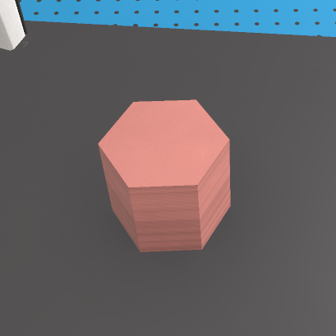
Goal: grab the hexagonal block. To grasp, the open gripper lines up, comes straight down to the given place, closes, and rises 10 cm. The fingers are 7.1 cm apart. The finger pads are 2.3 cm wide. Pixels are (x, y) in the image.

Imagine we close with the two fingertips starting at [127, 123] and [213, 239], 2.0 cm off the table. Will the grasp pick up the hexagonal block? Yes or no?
Yes
